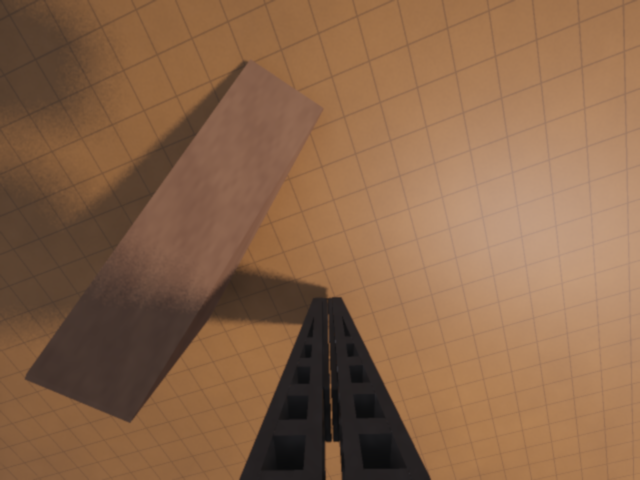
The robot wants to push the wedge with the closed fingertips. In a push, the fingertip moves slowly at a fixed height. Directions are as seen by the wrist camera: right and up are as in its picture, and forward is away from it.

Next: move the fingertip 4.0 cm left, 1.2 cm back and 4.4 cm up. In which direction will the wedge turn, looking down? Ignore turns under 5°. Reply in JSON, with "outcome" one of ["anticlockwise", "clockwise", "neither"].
{"outcome": "anticlockwise"}

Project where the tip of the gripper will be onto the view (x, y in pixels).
[214, 201]
